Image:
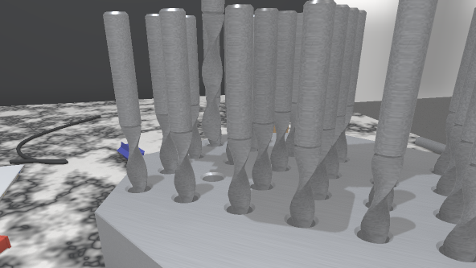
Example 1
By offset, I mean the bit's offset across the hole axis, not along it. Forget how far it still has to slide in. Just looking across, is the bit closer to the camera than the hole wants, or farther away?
farther away

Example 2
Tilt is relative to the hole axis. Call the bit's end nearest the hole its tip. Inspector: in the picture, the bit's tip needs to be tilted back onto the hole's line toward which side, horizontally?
Right

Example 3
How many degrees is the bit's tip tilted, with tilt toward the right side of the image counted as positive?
-3°

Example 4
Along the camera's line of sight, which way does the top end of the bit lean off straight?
Toward the camera

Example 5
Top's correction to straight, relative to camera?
4° away from the camera.

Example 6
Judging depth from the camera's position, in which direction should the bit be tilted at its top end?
Away from the camera's position
